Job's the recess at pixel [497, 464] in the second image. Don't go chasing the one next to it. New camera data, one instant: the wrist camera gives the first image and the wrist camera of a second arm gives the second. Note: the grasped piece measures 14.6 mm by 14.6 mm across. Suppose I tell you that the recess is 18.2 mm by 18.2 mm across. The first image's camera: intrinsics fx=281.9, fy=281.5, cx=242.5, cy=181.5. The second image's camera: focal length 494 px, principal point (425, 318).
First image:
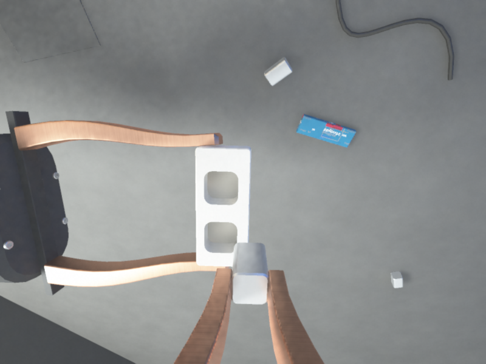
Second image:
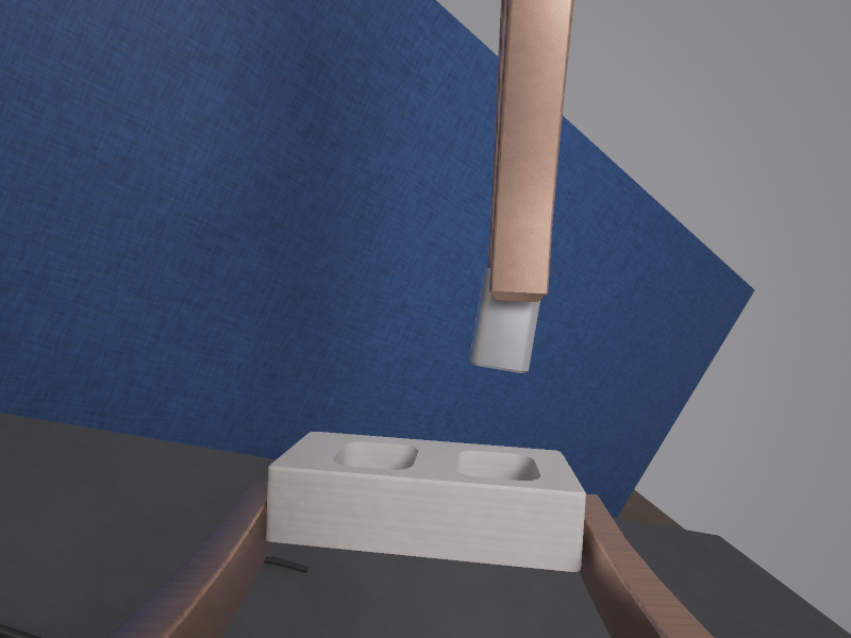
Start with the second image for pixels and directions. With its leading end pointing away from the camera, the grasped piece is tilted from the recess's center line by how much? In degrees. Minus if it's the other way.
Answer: -1
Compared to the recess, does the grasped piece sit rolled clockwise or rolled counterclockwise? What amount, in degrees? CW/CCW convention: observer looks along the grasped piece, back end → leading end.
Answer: 0°
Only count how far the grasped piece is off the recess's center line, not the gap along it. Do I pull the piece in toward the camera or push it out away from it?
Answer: Pull it in toward the camera, 15.6 mm.
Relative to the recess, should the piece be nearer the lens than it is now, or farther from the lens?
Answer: Nearer
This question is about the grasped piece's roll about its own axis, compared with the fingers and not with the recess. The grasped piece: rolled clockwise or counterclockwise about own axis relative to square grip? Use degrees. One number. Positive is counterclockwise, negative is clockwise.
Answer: 0
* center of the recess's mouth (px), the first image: (220, 237)
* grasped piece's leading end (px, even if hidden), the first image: (249, 255)
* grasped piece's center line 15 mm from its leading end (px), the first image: (249, 275)
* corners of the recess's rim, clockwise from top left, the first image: (203, 221), (237, 222), (237, 253), (204, 252)
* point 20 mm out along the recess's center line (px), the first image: (216, 254)
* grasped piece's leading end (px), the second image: (497, 366)
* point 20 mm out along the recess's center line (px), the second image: (502, 377)
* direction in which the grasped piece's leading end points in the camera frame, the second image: [-0.16, 0.99, 0.04]
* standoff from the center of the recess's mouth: 20.4 mm
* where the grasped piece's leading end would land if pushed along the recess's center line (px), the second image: (492, 444)
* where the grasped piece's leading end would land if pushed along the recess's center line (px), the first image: (249, 238)
